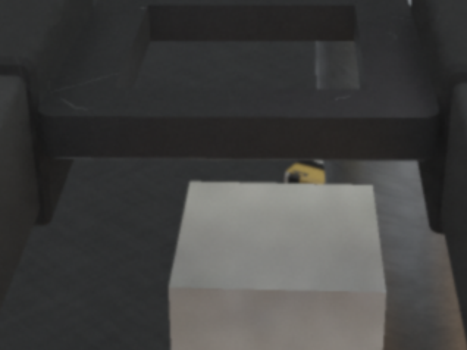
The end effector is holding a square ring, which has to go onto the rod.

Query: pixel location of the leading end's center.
(246, 81)

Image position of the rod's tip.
(279, 232)

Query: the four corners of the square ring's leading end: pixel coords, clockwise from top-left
(106, 22), (403, 23), (439, 163), (38, 160)

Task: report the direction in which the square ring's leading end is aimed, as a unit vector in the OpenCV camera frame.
[0.01, 0.92, 0.39]

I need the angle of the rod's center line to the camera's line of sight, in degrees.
58.3°

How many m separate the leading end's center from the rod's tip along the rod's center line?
0.0184 m

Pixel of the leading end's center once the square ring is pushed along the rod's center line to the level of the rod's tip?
(247, 242)

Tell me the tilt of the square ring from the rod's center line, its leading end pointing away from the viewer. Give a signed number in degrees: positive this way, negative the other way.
-0.1

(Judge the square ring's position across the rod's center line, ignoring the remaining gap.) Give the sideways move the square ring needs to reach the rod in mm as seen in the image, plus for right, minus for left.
+3.3 mm

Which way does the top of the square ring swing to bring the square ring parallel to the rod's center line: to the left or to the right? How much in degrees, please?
Right, 0.8°

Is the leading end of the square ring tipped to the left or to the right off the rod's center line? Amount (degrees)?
Right, 0.8°

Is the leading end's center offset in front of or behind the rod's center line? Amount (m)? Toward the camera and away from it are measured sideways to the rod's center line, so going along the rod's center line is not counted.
In front, 0.0021 m

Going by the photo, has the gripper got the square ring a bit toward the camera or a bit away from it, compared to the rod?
A bit toward the camera, 2.1 mm.

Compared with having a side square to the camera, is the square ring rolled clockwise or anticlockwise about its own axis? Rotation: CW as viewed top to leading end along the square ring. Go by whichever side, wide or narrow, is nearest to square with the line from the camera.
Clockwise
